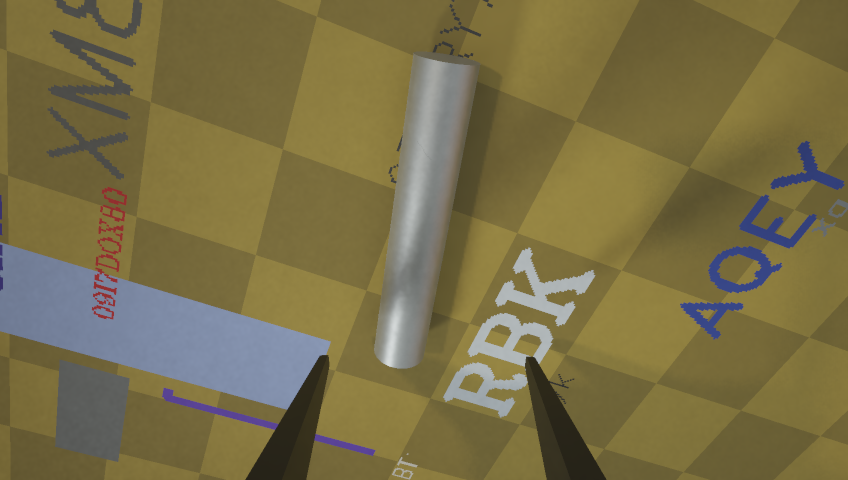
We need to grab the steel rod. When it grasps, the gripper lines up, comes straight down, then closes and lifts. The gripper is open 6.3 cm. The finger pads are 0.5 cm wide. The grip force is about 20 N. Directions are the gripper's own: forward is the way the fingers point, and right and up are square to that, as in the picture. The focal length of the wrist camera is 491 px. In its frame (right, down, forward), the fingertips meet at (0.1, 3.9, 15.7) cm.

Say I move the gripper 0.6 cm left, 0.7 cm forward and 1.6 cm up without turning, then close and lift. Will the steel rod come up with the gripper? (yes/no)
no

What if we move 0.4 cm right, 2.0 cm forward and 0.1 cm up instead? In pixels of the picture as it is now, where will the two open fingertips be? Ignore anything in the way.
(350, 320) and (527, 321)

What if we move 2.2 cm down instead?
(334, 410) and (519, 412)
